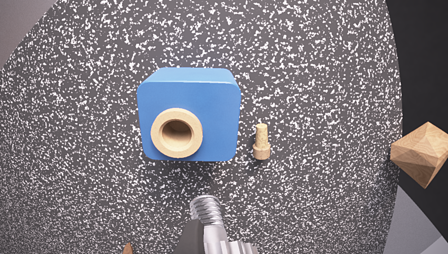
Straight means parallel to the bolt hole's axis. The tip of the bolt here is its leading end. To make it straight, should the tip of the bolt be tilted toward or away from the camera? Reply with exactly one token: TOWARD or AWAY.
AWAY
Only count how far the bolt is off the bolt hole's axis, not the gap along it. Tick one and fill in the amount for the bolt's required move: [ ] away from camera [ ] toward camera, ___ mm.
Toward camera, 30.8 mm
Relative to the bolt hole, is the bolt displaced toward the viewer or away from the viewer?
Away from the viewer
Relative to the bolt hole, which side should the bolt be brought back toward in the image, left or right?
Left
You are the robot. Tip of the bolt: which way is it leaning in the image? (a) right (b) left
b
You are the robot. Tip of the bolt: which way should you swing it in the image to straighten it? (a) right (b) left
a
